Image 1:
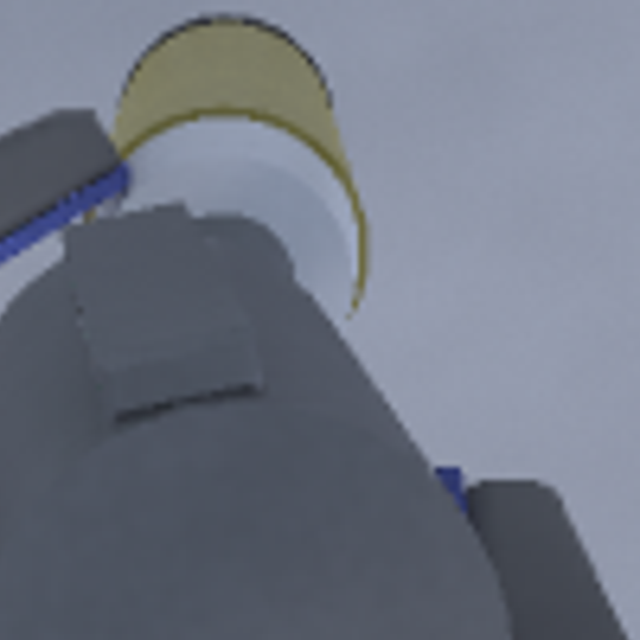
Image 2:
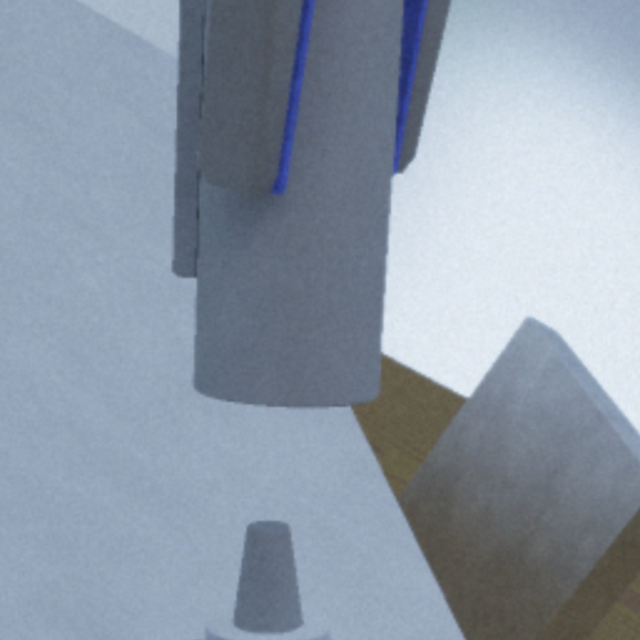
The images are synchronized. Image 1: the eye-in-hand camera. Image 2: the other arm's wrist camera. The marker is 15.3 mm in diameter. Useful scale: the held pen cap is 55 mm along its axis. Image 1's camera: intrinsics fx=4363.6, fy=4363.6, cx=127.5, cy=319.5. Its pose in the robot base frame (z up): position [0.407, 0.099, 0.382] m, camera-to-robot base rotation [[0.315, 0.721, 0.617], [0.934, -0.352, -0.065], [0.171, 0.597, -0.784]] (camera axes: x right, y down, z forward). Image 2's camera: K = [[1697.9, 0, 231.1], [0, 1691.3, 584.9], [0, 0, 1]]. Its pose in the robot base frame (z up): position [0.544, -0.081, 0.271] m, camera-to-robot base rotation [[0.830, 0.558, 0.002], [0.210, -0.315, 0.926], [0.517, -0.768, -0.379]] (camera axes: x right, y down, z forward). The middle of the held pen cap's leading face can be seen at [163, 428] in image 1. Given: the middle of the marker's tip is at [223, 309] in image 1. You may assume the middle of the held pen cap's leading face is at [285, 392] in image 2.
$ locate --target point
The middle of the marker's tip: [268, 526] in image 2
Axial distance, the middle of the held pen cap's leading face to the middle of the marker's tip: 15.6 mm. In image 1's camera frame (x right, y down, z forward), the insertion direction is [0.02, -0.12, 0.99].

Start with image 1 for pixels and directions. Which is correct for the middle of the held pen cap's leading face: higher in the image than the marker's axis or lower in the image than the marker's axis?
Lower
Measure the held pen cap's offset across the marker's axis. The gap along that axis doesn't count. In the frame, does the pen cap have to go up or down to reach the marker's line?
It has to go up in the frame.
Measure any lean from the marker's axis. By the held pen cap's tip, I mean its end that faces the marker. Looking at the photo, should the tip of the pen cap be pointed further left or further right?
It should be pointed further right.
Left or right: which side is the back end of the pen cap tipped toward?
Right
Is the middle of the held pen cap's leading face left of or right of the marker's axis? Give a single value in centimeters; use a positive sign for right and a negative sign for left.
-0.28
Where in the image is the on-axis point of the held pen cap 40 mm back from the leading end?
[216, 590]
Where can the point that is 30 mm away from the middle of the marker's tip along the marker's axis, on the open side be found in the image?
[222, 391]
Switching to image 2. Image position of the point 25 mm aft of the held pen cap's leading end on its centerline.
[298, 137]
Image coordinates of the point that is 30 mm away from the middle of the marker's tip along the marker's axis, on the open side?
[269, 242]
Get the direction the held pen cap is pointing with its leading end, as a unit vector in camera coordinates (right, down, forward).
[-0.04, 0.96, 0.27]
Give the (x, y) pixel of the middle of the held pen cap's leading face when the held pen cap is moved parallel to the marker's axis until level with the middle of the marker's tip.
[285, 538]
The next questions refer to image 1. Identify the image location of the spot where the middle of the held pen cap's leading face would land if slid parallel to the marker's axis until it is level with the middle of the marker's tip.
[167, 383]
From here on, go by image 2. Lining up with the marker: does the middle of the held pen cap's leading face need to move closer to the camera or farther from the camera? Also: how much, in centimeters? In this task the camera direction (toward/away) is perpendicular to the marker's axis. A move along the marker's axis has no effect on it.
Farther, 0.44 cm
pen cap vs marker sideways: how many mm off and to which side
1.8 mm, right
